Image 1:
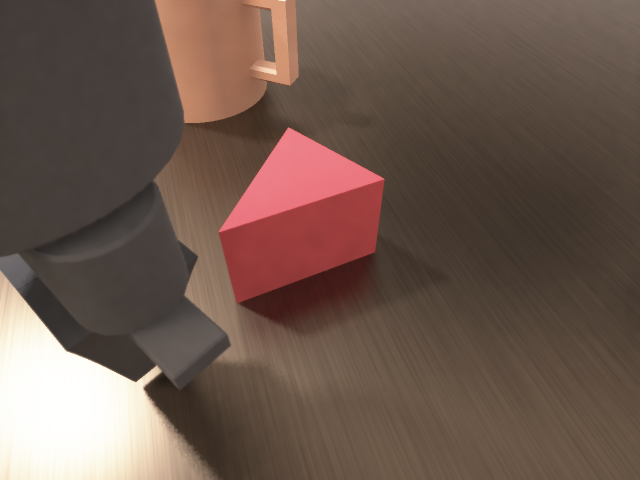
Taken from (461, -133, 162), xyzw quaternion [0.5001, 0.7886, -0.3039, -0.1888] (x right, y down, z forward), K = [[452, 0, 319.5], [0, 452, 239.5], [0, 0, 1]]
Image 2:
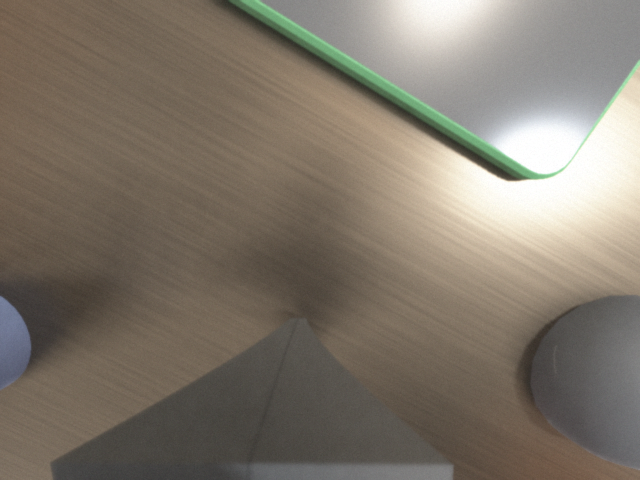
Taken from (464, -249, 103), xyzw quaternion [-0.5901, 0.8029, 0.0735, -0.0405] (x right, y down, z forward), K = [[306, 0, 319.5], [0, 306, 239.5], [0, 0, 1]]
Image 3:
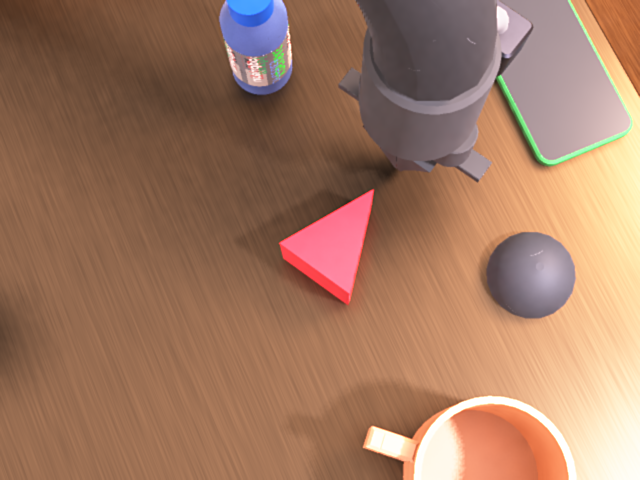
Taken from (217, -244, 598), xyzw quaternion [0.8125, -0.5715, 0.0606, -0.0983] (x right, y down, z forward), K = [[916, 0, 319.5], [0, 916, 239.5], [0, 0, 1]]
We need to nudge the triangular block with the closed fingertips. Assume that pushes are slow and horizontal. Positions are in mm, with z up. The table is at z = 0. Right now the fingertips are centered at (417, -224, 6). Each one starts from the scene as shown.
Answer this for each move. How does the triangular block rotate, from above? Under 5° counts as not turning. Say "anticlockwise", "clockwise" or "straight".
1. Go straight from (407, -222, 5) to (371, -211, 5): straight
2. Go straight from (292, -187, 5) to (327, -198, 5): straight
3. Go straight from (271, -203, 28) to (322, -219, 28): anticlockwise
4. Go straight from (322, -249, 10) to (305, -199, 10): clockwise
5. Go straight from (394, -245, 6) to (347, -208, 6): anticlockwise
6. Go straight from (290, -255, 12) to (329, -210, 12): clockwise
